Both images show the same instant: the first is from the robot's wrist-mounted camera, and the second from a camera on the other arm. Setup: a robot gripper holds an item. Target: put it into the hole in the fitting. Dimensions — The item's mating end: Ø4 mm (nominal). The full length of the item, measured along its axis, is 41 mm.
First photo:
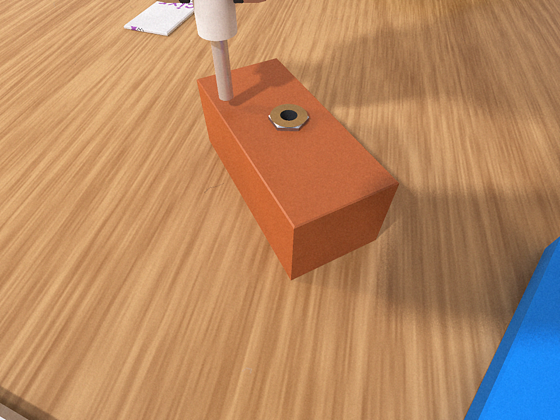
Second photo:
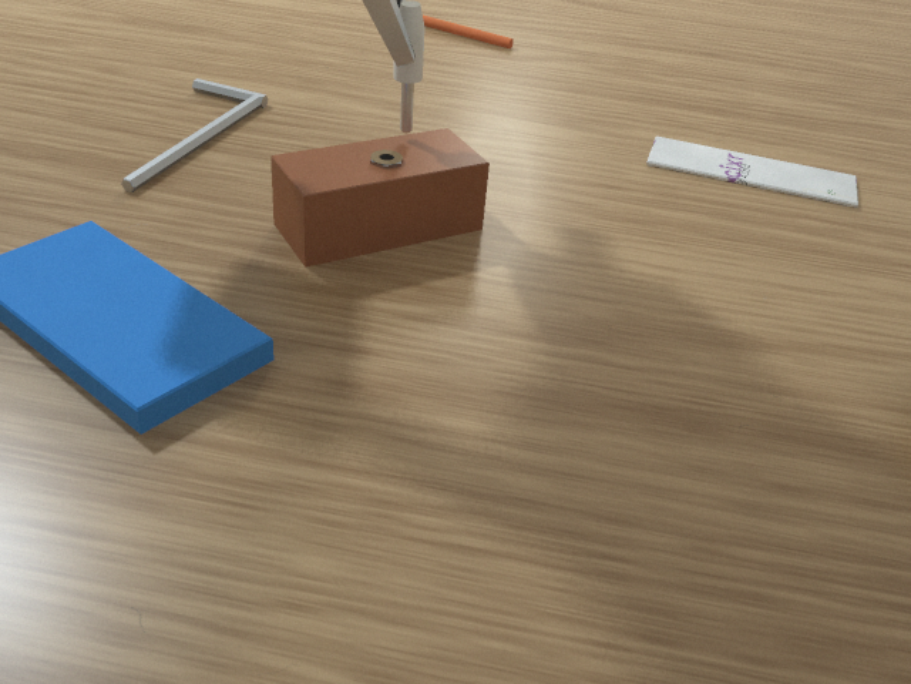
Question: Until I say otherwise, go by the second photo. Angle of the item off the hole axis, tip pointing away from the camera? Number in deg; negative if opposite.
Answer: 1

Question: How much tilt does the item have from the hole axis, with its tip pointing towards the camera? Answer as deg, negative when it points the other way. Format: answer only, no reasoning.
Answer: -1

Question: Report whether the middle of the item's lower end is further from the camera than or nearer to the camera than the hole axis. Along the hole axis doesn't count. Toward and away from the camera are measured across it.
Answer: further

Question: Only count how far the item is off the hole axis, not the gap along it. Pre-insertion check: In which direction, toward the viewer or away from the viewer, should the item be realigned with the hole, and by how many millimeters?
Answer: Toward the viewer, 17.0 mm
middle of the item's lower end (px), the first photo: (226, 98)
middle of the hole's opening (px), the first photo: (288, 115)
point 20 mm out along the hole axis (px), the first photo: (290, 39)
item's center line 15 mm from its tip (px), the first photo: (219, 44)
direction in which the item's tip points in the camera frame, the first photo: [-0.01, 0.60, 0.80]
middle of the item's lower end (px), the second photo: (406, 131)
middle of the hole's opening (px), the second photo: (386, 157)
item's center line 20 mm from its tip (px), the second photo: (408, 71)
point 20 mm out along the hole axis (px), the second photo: (388, 95)
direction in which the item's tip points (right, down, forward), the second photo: [-0.07, 0.79, 0.60]
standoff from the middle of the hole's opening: 1.3 mm
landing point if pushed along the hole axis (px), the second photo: (405, 134)
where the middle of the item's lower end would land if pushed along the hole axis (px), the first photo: (227, 102)
